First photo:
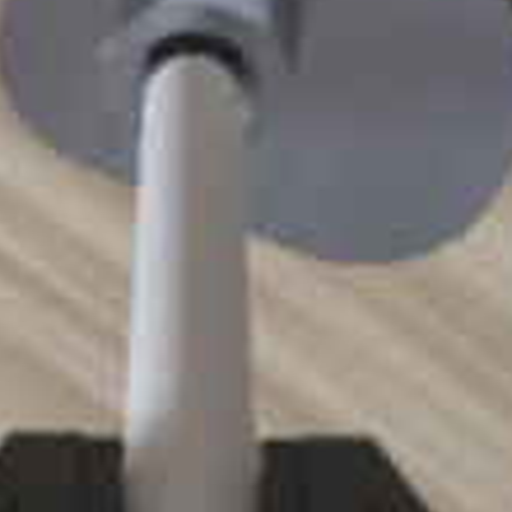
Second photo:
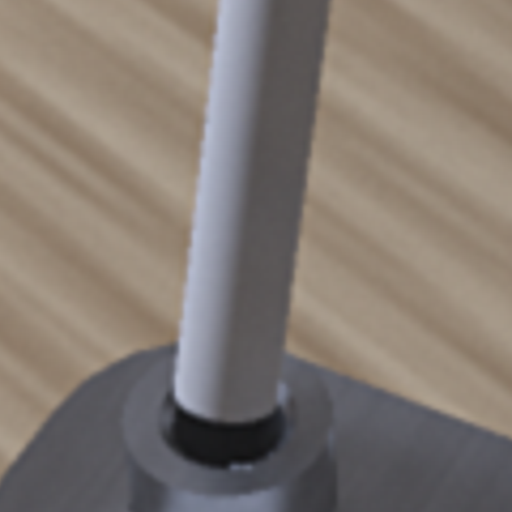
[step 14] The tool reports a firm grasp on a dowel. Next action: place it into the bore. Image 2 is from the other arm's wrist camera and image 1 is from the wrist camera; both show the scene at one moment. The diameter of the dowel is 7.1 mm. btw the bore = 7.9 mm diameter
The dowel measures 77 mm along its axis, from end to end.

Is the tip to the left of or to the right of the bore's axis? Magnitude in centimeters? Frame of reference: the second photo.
0.00 cm
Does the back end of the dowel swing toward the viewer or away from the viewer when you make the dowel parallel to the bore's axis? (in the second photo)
toward
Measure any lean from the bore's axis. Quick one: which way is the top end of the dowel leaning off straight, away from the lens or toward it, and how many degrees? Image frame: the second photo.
Away from the lens, 16°
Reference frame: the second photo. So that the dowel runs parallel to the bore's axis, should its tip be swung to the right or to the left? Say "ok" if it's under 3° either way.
right
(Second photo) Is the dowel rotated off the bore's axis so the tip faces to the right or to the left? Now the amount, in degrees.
left, 10°
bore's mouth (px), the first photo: (197, 82)
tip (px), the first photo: (192, 100)
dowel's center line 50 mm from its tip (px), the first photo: (191, 370)
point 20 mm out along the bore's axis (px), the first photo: (160, 250)
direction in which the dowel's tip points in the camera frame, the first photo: [-0.03, -0.19, 0.98]
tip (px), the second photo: (225, 394)
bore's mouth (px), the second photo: (227, 417)
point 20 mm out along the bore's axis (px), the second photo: (211, 209)
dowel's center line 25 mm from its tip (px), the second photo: (267, 64)
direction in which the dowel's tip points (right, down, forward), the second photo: [-0.13, 0.87, 0.48]
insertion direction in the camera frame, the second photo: [0.01, 0.69, 0.72]
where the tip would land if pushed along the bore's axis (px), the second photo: (227, 417)
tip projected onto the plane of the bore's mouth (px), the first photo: (196, 82)
